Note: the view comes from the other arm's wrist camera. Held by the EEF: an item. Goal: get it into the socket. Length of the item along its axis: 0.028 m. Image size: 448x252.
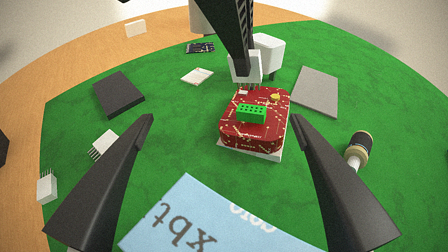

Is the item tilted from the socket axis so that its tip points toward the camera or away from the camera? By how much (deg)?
away, 11 deg
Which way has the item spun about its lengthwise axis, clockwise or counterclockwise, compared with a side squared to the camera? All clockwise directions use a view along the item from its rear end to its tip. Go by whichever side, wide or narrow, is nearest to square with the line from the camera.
clockwise
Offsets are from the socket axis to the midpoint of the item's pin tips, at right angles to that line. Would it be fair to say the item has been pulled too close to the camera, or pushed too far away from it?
pushed
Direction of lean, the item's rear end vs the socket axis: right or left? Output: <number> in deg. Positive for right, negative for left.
-4
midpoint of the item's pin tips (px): (249, 87)
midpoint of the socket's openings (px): (251, 108)
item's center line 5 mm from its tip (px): (248, 82)
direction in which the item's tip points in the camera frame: [0.21, 0.59, 0.78]
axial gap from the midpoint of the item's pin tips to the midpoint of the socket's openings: 15 mm
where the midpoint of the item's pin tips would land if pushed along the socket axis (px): (250, 104)
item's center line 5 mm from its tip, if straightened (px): (249, 81)
